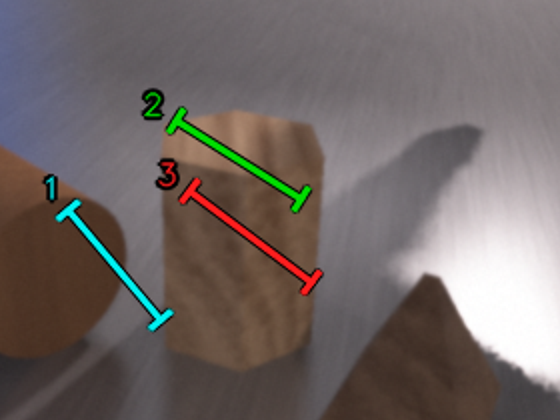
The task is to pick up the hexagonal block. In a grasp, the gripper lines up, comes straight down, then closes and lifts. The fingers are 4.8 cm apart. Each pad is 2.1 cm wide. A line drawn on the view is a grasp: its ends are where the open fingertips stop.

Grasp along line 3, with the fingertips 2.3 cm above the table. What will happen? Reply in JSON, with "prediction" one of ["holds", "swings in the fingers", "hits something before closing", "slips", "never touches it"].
{"prediction": "holds"}
